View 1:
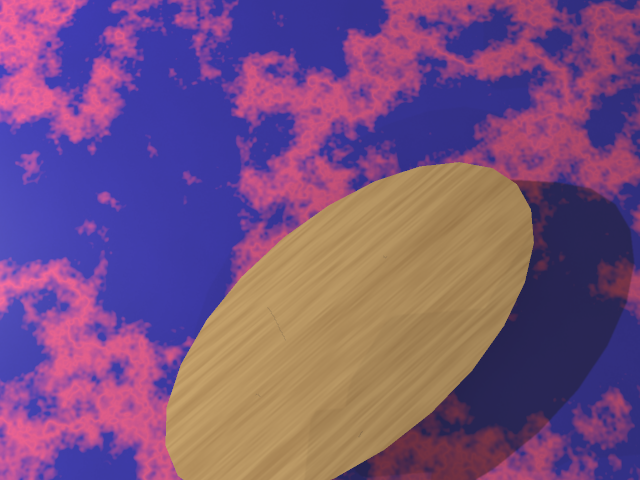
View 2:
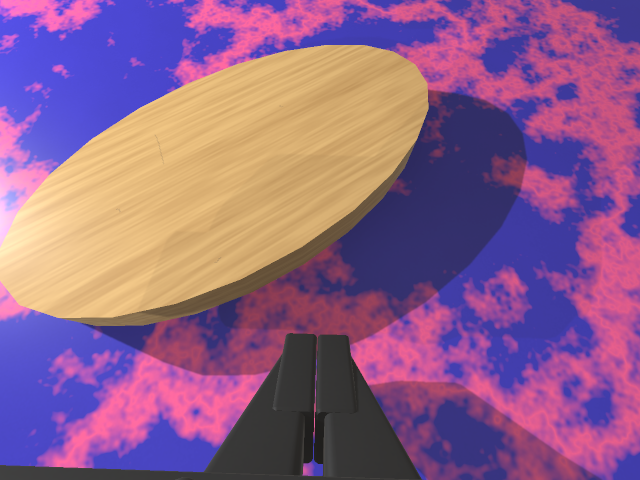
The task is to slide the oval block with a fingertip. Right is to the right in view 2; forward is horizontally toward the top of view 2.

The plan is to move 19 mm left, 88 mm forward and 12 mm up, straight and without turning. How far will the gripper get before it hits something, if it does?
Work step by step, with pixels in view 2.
Path of the gripper's tip: [316, 355] to [263, 87]
Height above the table: 10 mm to 22 mm
After 22 mm, a finger hits the oval block at [274, 261].
Answer: About 22 mm

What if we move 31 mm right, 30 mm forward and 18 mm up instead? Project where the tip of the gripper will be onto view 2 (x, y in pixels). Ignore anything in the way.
[432, 237]
